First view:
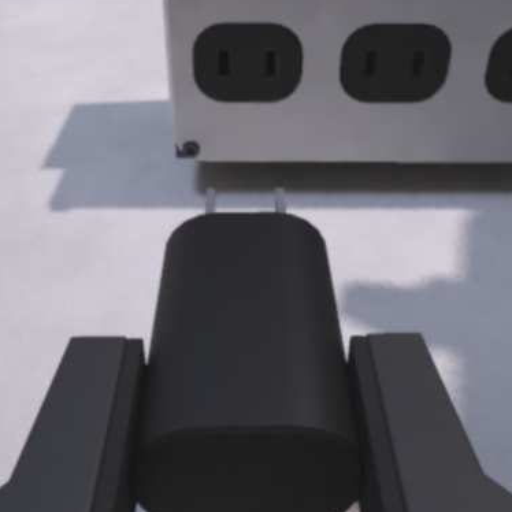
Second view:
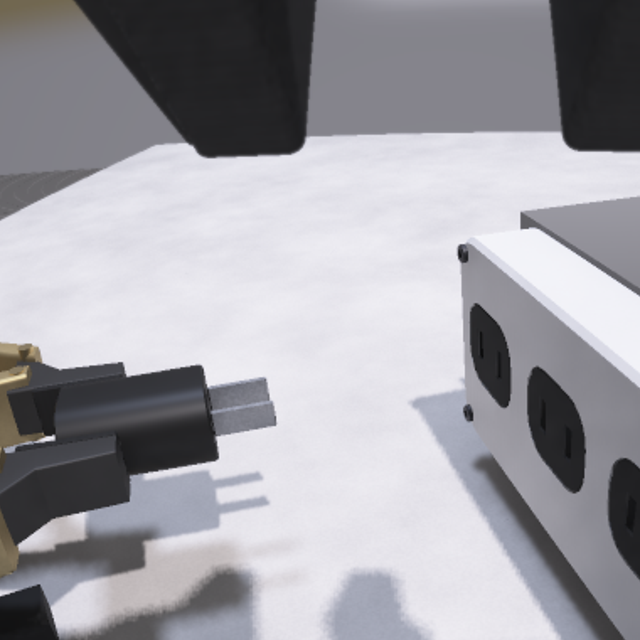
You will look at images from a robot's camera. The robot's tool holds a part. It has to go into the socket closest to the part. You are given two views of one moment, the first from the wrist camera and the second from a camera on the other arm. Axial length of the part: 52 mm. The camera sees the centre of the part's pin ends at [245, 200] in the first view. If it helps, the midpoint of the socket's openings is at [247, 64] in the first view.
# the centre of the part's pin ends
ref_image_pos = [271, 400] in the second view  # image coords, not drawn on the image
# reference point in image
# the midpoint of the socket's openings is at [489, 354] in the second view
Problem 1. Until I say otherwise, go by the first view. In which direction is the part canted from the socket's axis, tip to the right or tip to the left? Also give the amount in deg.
left, 0.8°
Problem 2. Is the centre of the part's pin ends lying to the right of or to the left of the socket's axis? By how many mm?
0.0 mm
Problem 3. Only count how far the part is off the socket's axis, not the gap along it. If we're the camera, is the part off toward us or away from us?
away from us
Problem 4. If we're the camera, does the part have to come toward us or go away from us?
toward us
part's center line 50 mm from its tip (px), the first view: [247, 466]
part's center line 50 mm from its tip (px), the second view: [74, 434]
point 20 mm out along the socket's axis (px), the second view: [415, 368]
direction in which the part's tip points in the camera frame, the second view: [0.94, -0.16, 0.29]
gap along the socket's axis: 57.0 mm
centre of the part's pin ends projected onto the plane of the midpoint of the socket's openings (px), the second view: [489, 359]
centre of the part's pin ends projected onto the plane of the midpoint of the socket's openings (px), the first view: [247, 69]
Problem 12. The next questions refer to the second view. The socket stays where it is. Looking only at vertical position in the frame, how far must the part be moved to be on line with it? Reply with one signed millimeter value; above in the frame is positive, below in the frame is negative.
+1.3 mm
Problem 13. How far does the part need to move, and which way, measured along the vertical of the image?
1.3 mm toward the top
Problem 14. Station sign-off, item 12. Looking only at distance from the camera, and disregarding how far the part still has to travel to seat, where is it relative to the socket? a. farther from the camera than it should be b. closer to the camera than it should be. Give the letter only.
a
